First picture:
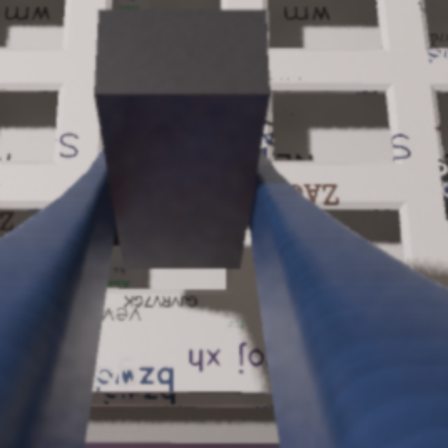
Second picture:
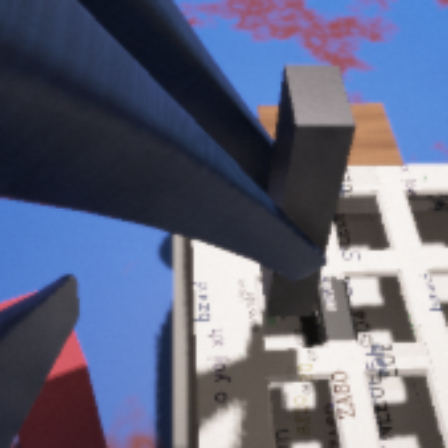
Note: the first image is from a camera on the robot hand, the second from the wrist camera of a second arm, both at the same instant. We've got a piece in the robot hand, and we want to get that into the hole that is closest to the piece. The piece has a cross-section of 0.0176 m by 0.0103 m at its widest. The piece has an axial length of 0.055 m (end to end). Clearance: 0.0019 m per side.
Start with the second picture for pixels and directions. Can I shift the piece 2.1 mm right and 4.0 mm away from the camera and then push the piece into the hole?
No. Tilt the piece's top 2° left, pivoting on its tip. Then make that move, and push it straight in.
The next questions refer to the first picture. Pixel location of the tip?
(182, 236)
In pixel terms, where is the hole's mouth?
(162, 246)
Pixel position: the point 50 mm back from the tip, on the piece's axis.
(182, 74)
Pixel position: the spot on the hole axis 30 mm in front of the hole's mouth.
(156, 183)
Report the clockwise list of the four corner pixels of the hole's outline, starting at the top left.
(101, 206), (224, 207), (225, 287), (97, 287)
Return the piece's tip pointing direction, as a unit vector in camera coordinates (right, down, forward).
[0.00, 0.49, 0.87]
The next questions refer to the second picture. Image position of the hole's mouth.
(290, 310)
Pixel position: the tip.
(284, 285)
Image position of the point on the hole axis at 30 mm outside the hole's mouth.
(300, 228)
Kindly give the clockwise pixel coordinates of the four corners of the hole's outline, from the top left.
(258, 278), (312, 276), (324, 344), (265, 347)
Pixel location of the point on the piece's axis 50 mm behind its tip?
(314, 115)
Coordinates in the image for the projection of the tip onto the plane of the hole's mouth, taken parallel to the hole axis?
(279, 322)
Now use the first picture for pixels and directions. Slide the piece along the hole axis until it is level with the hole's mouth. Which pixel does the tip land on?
(182, 263)
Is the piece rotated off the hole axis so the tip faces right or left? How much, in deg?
Left, 1°
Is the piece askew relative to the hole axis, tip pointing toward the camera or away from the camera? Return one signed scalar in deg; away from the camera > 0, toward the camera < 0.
-2
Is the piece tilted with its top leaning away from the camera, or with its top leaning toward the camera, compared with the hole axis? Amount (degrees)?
Away, 2°
